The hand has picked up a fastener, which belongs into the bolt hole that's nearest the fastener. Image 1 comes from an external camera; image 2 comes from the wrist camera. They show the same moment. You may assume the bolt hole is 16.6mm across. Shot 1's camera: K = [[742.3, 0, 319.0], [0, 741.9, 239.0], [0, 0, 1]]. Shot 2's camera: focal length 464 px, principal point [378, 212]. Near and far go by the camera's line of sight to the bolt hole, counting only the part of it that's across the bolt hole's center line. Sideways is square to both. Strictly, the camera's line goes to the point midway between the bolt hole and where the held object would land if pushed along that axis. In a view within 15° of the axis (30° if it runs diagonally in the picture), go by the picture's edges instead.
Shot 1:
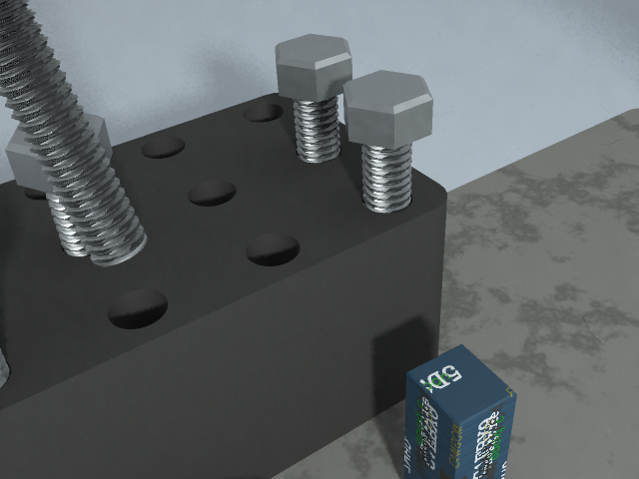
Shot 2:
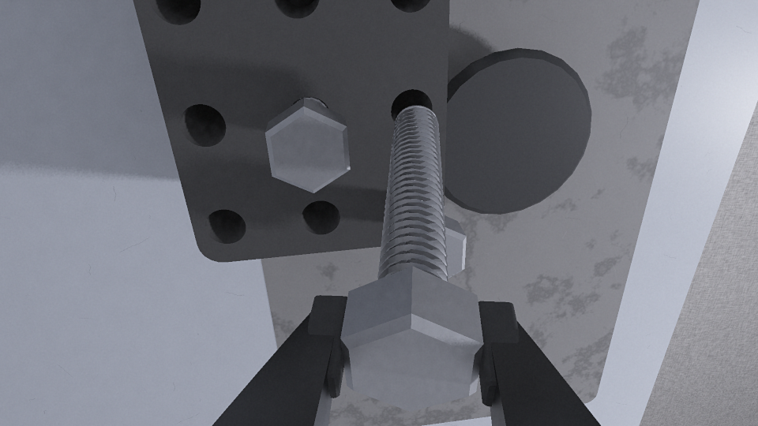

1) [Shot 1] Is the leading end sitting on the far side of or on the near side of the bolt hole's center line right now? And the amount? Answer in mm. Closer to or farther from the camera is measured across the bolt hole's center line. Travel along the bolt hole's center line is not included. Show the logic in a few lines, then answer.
Shot 1: leading end at [120, 250], bolt hole at [138, 308]
Shot 2: leading end at [416, 124], bolt hole at [411, 110]
Let g be the gap along the axis, d the offset away from shot 1's camera, and s the offset to the right in shot 1
s ≈ -0.4 mm
In shot 1 it looks 16.0 mm out along the axis: 0.77 g + 0.64 d = 16.0
In shot 2 it looks 5.0 mm out along the axis: 0.32 g - 0.7 d - 0.64 s = 5.0
Solving: g = 19.1 mm, d = 2.0 mm
Final answer: 2.0 mm to the far side
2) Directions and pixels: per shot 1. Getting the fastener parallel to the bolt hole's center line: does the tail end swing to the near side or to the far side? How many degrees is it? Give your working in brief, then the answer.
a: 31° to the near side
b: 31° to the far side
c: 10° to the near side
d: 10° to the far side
If it were straight, the fastener would be seen about 55° from end-on
It's seen about 65° from end-on
Its tail end leans 65 - 55 = 10° to the far side, so its leading end points to the near side
Final answer: c
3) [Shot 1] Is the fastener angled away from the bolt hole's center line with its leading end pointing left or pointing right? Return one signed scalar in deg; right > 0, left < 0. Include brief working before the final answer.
Leading end at [120, 250]
50 mm back along its center line: [28, 75]
If it were straight, that would be at [73, 73]
The difference has a component of 44.6 px left
At about 4.59 px/mm, that's 44.6 / 4.59 = 9.7 mm
Its tail end leans asin(9.7 / 50) = 11° that way, so its leading end points right
Final answer: +11
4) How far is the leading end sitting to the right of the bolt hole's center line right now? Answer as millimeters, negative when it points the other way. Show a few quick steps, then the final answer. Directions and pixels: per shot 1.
Leading end at [120, 250], bolt hole at [138, 308]
Gap along the axis ≈ 19.2 mm
Pushed straight in, it lands at [135, 304]
Its miss has a component of 1.3 px left
Scale that way ≈ 3.71 px/mm
Offset = 1.3 / 3.71 = 0.4 mm
Final answer: -0.4
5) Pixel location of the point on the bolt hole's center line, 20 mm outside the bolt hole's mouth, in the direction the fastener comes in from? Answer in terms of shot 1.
[122, 251]
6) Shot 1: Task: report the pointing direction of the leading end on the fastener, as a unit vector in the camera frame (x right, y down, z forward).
[0.29, 0.81, 0.50]
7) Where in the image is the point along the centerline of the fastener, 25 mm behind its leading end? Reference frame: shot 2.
[415, 160]
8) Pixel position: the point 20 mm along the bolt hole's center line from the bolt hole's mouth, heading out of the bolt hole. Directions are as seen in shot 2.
[422, 125]
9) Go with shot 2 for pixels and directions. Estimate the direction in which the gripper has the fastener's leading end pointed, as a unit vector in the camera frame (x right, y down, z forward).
[0.07, -0.60, 0.80]
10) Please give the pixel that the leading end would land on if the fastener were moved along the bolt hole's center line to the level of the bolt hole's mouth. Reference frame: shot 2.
[406, 110]
